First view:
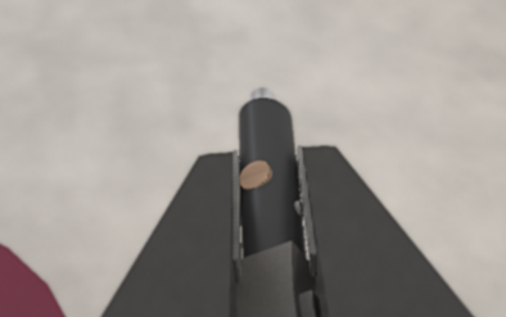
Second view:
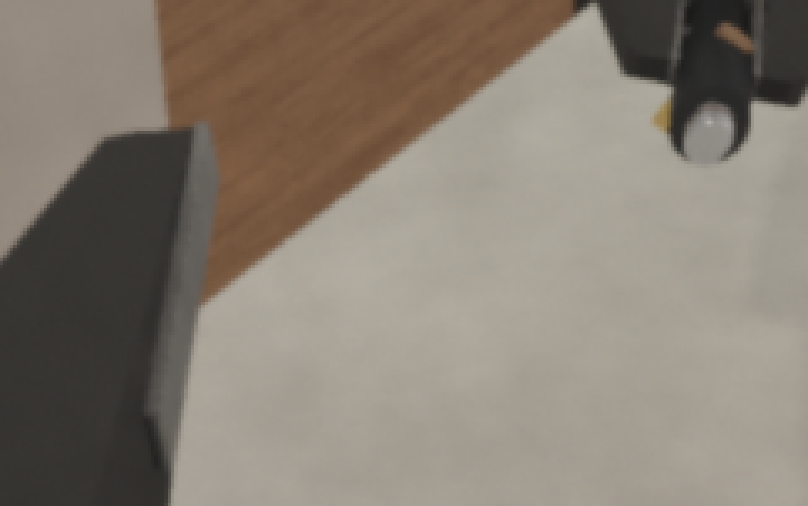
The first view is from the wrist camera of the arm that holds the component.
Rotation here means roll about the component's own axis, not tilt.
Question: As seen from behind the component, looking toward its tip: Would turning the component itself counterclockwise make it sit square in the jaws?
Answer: No
